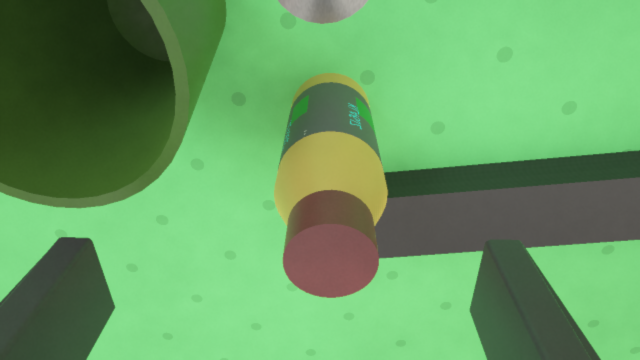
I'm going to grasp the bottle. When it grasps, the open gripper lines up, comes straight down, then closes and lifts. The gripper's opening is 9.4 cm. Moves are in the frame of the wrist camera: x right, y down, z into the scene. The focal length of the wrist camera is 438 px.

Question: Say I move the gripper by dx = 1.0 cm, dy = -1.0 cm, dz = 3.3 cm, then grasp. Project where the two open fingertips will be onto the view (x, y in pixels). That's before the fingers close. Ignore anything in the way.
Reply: [183, 222] and [469, 224]

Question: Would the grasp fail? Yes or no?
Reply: No

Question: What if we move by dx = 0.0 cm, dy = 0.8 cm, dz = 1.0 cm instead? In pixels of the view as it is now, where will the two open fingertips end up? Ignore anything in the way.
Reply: [123, 293] and [462, 296]

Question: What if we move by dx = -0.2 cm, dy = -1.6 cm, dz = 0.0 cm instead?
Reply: [98, 213] and [469, 214]
